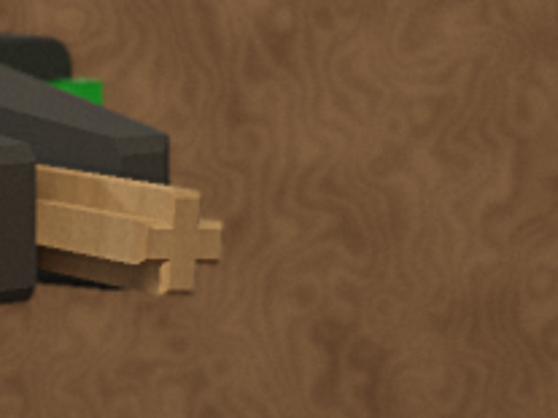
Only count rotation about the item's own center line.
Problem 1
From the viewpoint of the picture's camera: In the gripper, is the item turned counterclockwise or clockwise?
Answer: Clockwise

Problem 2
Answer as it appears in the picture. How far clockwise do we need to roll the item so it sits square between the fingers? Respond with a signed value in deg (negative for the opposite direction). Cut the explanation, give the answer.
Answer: -5.4
